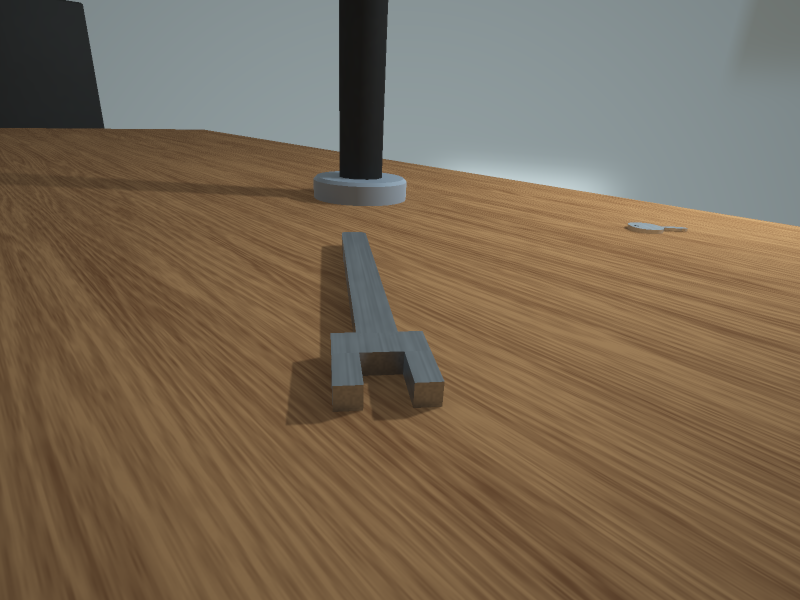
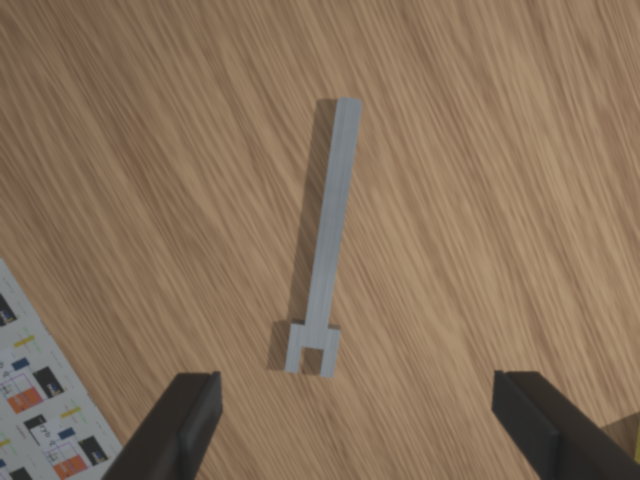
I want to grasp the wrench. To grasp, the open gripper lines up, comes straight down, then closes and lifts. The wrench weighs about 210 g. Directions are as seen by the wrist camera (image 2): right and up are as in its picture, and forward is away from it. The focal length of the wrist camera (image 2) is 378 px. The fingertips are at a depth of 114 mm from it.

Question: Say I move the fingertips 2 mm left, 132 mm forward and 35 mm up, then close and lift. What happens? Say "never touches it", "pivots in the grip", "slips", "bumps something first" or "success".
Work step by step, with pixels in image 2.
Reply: Open fingertips: (271, 256) and (395, 256)
Their height above the table: 5 mm
Way in: clear.
The fingers overlap it by 4 mm from their tips.
Width at the pads: 16 mm
Once gripped, the pads press on it about 5° from head-on.
Weight: about 210 g
Center of mass: (326, 256), 0 mm horizontally from the middle of where it's gripped
The pads can hold that.
Answer: success

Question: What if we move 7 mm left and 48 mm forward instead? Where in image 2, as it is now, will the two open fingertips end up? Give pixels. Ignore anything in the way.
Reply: (234, 346) and (423, 345)

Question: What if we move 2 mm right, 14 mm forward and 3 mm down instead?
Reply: (239, 383) and (479, 382)

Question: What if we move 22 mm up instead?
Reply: (222, 318) and (491, 316)

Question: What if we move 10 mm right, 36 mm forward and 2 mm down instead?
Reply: (271, 360) and (475, 359)
